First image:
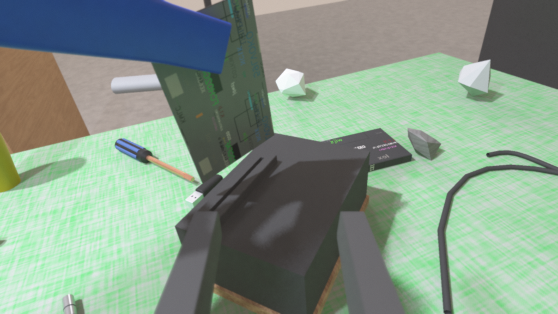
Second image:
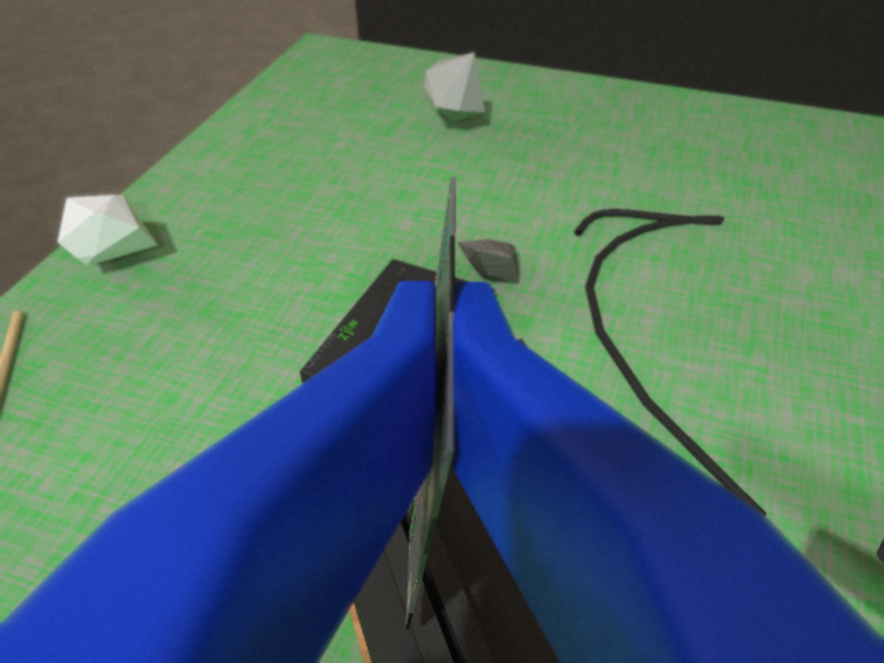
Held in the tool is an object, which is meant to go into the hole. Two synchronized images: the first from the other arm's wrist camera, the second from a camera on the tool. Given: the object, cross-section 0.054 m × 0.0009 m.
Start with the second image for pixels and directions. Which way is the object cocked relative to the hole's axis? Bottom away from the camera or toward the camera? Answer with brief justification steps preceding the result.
If it were straight, the object would be seen about 32° from end-on
It's seen about 23° from end-on
Its back end leans 32 - 23 = 9° toward the camera, so its bottom points away from the camera
Answer: Away

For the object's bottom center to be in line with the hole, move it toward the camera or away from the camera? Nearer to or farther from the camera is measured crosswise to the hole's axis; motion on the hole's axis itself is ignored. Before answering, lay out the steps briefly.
The second image: bottom at (412, 515), hole at (421, 562)
The first image: bottom at (240, 157), hole at (239, 181)
Let g be the gap along the axis, d the offset away from the second image's camera, and s the offset to the right in the second image
s ≈ -1.5 mm
In the second image it looks 11.0 mm out along the axis: 0.47 g + 0.88 d + 0.01 s = 11.0
In the first image it looks 13.8 mm out along the axis: 0.8 g + 0.34 d - 0.49 s = 13.8
Solving: g = 14.2 mm, d = 4.9 mm
Answer: Toward

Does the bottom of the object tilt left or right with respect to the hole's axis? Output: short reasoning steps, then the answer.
Bottom at (412, 515)
50 mm back along its center line: (430, 412)
If it were straight, that would be at (401, 381)
The difference has a component of 26.4 px right
At about 5.11 px/mm, that's 26.4 / 5.11 = 5.2 mm
Its back end leans asin(5.2 / 50) = 6° that way, so its bottom points left
Answer: Left

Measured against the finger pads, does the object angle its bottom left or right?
Left

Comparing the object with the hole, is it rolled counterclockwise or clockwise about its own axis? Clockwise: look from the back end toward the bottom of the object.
Clockwise

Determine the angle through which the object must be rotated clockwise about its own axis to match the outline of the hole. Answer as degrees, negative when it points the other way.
-21

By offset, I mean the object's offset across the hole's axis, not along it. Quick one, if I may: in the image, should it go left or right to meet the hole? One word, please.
right

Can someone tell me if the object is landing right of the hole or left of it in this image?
It's landing left of it.
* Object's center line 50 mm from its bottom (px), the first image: (220, 85)
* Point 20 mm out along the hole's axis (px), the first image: (234, 154)
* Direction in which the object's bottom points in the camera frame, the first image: [0.11, 0.71, 0.70]
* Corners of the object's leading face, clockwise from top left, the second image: (414, 425), (417, 425), (409, 623), (405, 623)
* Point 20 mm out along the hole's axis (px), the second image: (418, 520)
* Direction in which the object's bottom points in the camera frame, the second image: [-0.11, 0.60, 0.79]
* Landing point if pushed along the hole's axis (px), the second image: (414, 545)
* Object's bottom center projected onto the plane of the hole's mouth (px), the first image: (243, 176)
